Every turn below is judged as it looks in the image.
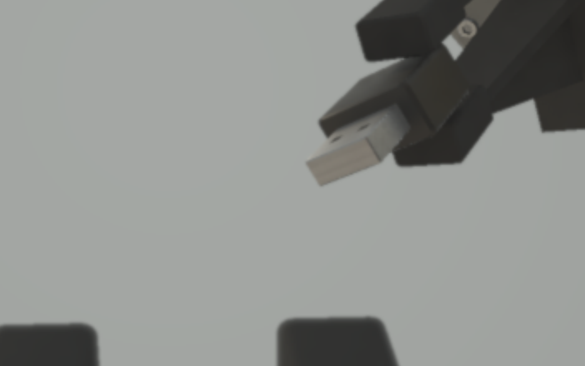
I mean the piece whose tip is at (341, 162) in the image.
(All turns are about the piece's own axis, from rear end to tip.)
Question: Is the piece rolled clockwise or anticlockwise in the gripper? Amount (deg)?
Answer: 16° anticlockwise
